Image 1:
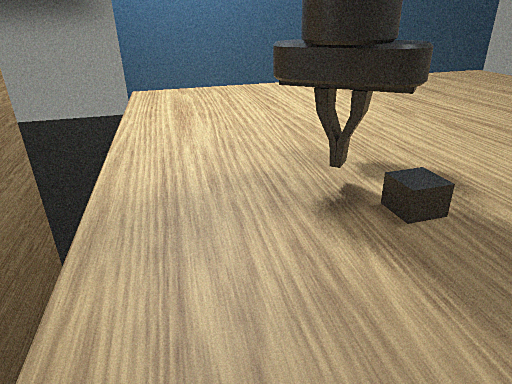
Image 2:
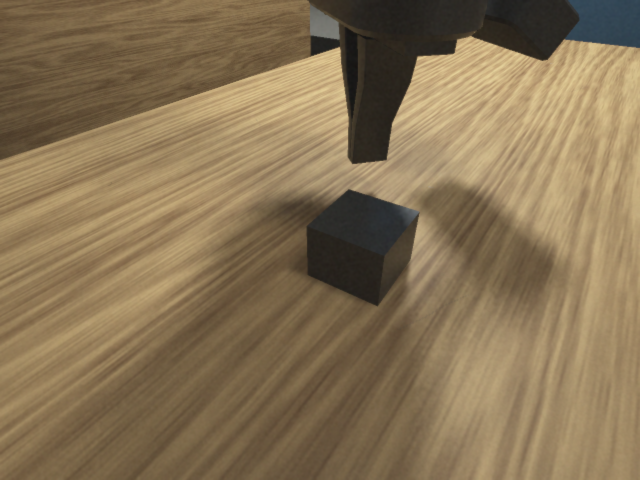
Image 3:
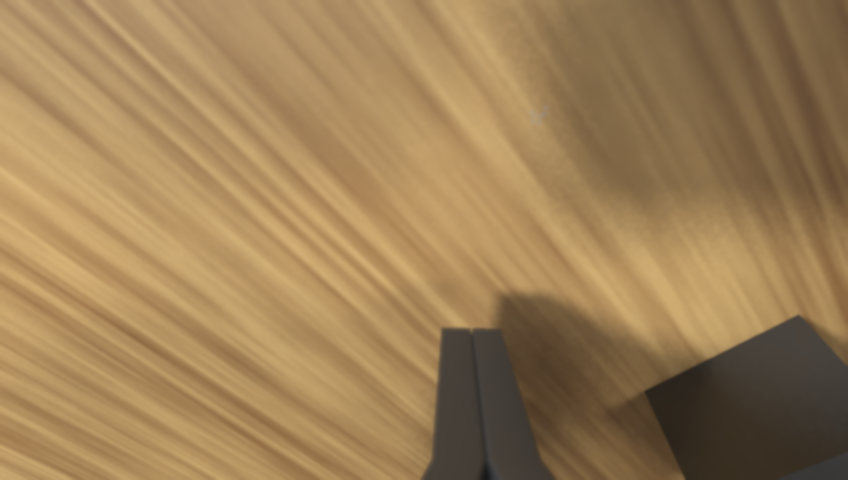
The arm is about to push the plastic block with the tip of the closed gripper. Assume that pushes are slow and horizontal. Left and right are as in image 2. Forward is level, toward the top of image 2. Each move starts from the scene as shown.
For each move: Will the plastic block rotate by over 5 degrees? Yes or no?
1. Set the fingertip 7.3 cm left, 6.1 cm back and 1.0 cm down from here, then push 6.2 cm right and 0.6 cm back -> Yes
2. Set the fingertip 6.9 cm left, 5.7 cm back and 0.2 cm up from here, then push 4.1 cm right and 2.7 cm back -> Yes
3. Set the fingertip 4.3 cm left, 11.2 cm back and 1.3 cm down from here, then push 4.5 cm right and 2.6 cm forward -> Yes
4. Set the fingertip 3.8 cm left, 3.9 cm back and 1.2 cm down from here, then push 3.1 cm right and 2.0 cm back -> Yes
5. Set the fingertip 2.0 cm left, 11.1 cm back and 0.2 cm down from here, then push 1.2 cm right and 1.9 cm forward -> Yes
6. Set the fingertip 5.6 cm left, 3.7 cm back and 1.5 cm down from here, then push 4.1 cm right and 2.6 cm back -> Yes
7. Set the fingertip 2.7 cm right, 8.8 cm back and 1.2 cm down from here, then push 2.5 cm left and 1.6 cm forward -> Yes
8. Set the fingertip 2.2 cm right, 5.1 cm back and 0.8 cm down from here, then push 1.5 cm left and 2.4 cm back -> Yes
